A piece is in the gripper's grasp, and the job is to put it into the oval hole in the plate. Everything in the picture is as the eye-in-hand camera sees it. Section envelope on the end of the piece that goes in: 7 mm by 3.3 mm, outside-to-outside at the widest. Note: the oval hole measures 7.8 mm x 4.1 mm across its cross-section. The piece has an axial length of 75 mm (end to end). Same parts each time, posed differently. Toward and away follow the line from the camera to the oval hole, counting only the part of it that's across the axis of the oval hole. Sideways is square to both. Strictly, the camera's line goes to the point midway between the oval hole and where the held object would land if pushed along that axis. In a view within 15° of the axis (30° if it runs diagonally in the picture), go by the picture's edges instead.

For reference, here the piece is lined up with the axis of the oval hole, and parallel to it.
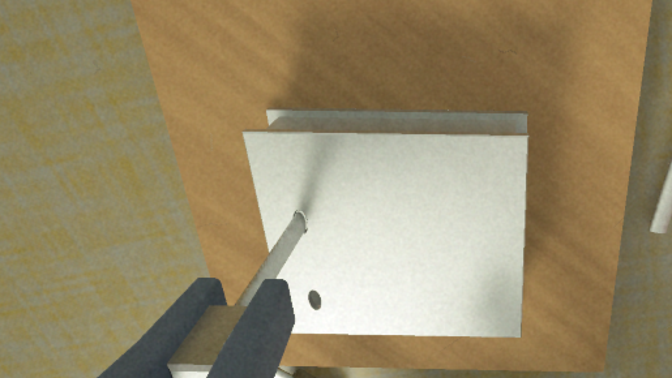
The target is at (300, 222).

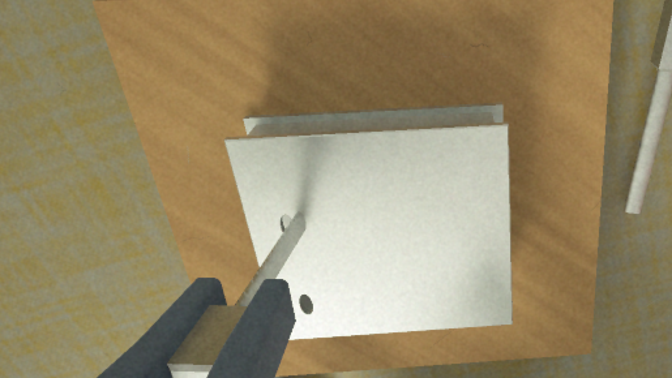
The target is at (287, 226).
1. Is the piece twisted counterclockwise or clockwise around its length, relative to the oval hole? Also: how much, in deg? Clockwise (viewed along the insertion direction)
clockwise, 3°
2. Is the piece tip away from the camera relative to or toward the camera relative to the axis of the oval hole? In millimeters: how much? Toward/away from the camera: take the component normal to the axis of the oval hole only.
toward, 3 mm
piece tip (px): (300, 222)

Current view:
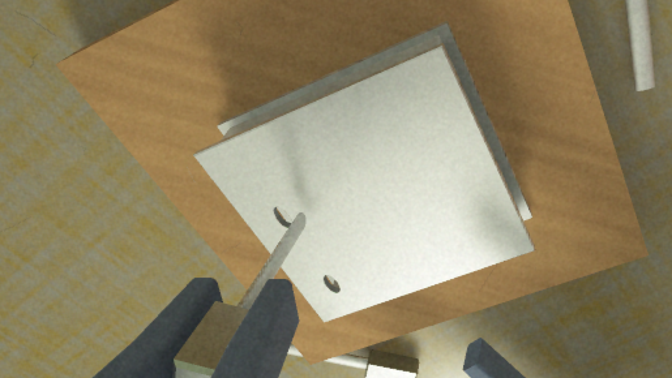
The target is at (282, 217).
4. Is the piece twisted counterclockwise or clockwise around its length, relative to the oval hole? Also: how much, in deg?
clockwise, 41°
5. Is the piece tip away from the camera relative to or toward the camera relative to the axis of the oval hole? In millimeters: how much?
toward, 5 mm
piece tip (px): (300, 222)

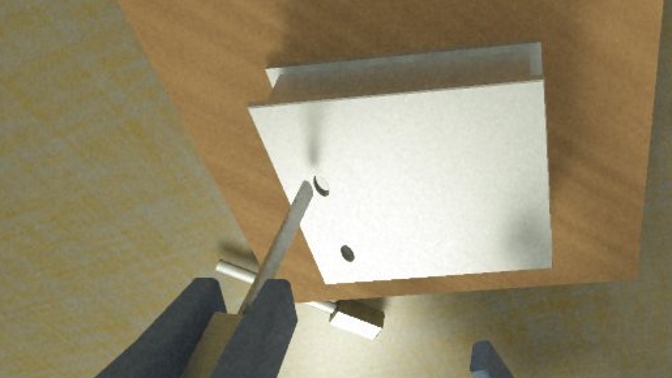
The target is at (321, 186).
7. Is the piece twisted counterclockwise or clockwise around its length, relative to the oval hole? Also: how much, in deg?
clockwise, 10°
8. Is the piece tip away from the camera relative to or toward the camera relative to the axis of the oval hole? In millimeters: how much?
toward, 1 mm
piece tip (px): (307, 189)

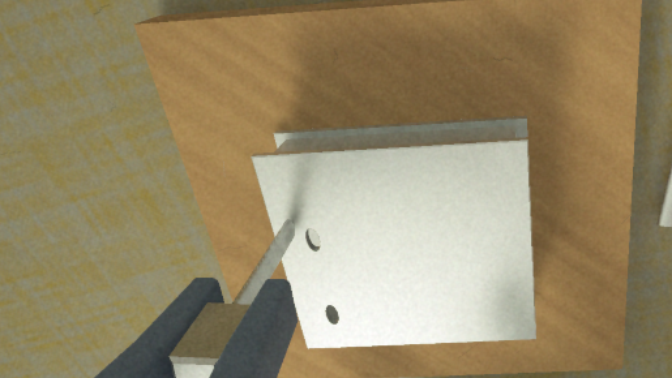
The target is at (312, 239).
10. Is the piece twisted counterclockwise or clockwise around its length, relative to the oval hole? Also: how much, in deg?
clockwise, 8°
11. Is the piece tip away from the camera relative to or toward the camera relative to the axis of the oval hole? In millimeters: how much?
0 mm
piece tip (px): (289, 229)

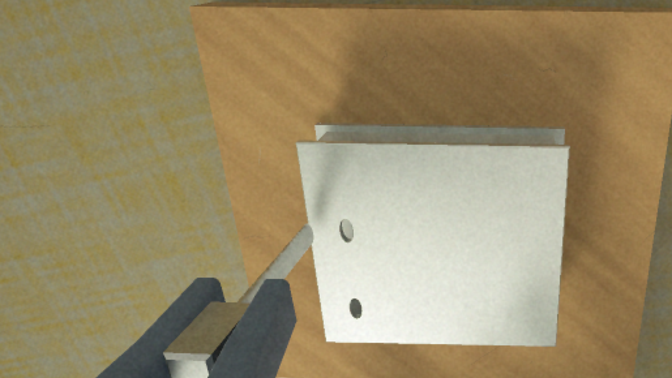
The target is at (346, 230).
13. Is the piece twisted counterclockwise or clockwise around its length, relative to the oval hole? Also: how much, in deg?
0°
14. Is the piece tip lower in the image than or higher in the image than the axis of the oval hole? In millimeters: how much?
higher, 1 mm
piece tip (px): (308, 234)
